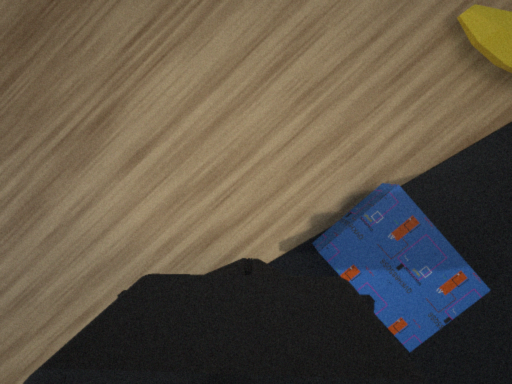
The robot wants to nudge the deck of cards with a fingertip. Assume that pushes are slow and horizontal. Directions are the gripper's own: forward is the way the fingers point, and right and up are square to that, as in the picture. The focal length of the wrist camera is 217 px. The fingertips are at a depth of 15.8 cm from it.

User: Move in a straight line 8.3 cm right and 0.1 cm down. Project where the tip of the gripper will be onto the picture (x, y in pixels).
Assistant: (365, 266)

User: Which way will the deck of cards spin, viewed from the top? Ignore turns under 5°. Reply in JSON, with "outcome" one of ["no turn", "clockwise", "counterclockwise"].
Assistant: {"outcome": "clockwise"}

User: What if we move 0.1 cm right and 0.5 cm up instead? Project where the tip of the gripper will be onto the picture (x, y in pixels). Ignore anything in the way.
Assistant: (252, 256)
